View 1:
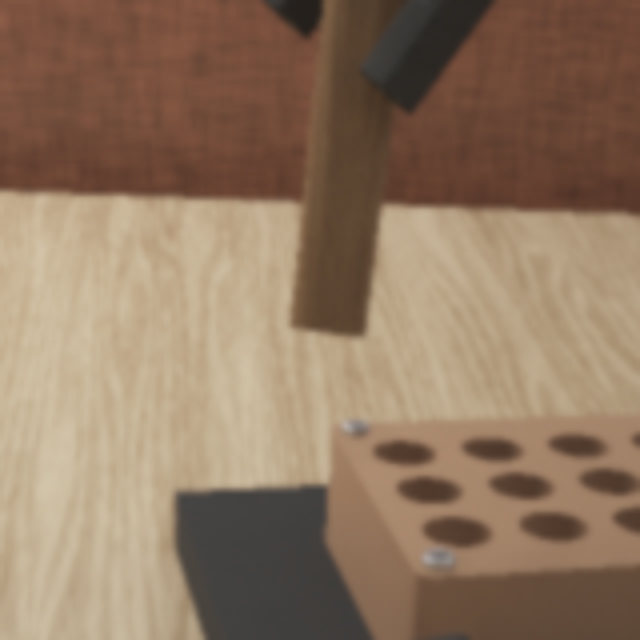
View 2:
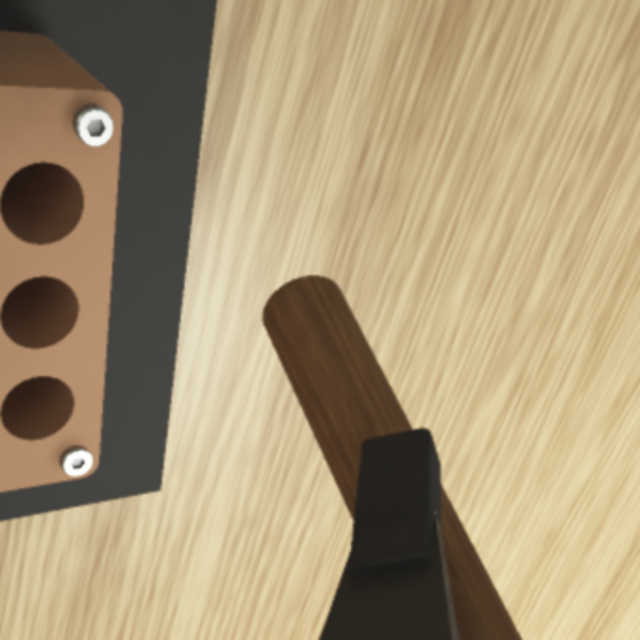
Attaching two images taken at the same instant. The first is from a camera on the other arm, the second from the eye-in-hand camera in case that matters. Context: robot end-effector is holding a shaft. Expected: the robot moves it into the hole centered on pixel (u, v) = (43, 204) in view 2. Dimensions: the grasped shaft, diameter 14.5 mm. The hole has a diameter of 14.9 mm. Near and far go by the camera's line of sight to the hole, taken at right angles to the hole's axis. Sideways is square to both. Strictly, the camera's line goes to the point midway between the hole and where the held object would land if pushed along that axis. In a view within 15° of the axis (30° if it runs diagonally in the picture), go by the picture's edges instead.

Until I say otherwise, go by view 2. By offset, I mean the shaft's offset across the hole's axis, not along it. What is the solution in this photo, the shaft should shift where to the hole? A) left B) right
A
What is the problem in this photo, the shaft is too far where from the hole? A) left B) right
B
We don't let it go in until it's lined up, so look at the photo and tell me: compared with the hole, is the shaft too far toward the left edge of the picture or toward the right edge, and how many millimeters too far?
Toward the right edge, 19 mm
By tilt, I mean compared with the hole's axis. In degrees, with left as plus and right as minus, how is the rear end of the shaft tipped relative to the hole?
+16°
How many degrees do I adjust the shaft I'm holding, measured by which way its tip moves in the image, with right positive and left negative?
-16°
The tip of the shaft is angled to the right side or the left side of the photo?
It is angled to the right side.
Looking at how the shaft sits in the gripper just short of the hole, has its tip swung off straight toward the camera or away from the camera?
Its tip has swung 3° toward the camera.
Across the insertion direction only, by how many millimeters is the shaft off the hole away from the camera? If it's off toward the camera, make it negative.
+21 mm
